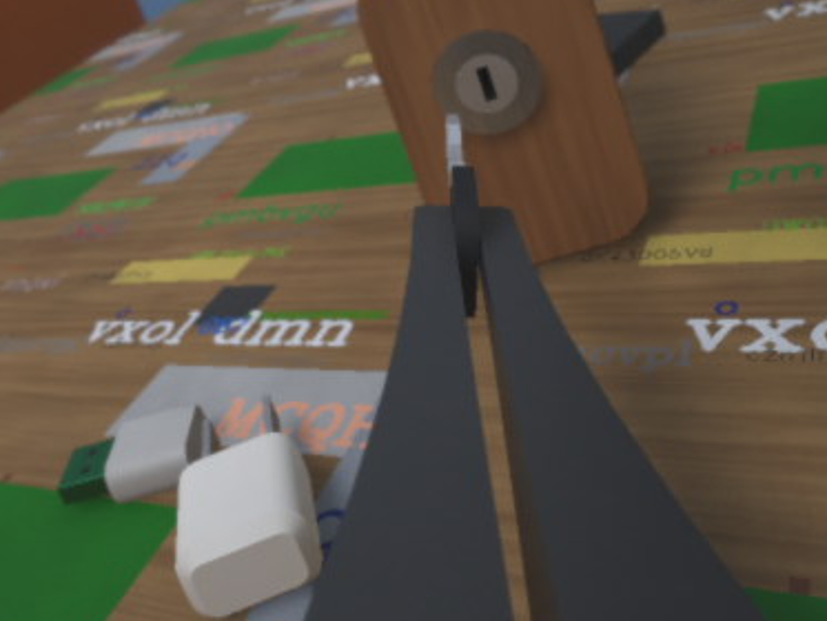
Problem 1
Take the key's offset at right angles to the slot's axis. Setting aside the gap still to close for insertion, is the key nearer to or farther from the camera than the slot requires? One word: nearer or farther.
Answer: nearer

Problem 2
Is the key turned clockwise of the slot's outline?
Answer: Yes.

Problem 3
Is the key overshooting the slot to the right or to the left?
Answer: left

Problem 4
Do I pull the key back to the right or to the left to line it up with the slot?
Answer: right

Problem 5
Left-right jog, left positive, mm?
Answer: -8.1 mm

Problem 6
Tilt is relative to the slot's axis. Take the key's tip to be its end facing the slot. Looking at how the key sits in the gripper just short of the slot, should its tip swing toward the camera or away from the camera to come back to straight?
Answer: Its tip should swing 3° away from the camera.
